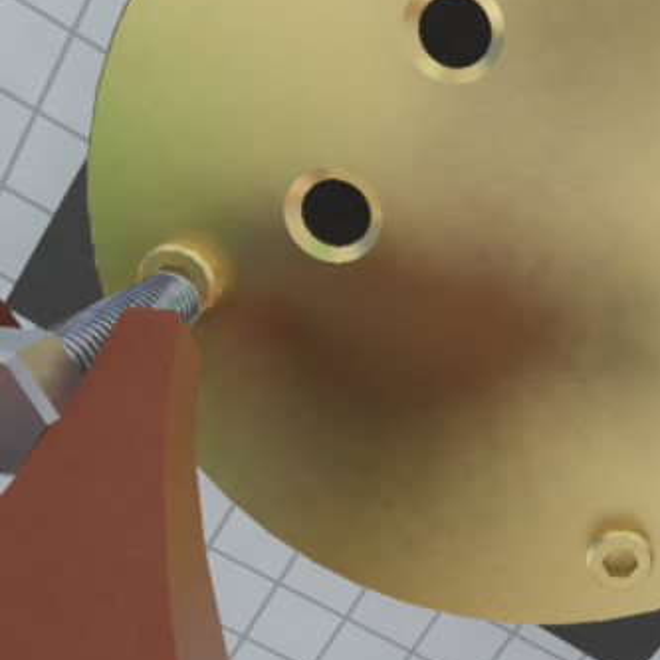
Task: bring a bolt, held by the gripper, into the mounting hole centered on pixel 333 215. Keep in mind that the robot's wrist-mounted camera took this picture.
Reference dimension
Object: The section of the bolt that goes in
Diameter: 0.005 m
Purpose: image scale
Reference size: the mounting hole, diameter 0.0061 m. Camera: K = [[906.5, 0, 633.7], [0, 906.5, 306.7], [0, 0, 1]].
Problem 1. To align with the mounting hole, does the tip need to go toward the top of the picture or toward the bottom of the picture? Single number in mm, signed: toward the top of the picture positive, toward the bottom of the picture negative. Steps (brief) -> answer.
Tip at (170, 300), mounting hole at (333, 215)
Gap along the axis ≈ 7.6 mm
Pushed straight in, it lands at (211, 275)
Its miss has a component of 59.6 px toward the bottom of the picture
Scale that way ≈ 11.32 px/mm
Offset = 59.6 / 11.32 = 5.3 mm
=> 5.3
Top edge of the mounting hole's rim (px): (329, 180)
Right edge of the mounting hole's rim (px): (368, 215)
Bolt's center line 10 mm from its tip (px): (100, 341)
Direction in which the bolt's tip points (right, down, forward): [-0.01, -0.29, 0.96]
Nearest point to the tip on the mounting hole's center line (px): (304, 235)
